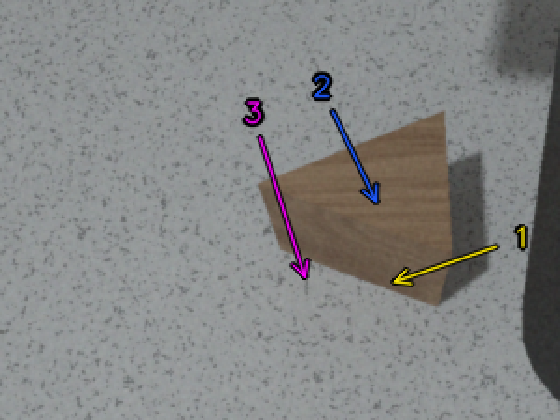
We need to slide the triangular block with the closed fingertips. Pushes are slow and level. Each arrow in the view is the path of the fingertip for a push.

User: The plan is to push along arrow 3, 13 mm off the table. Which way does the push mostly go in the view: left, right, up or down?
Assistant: down

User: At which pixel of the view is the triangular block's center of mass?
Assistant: [384, 218]

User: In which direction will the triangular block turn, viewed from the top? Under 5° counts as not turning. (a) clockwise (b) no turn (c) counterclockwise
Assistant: c
